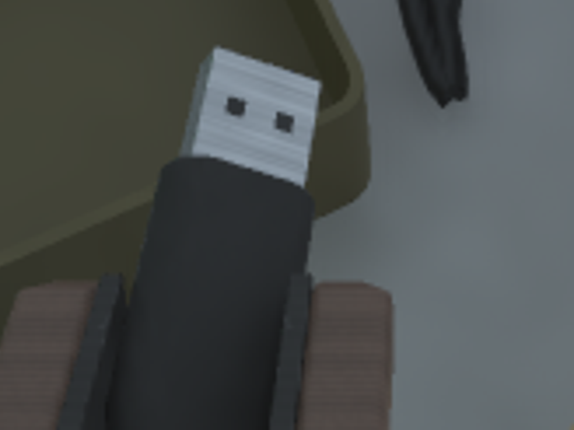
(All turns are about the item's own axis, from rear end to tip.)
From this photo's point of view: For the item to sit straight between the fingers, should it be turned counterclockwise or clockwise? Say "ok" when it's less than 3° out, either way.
counterclockwise
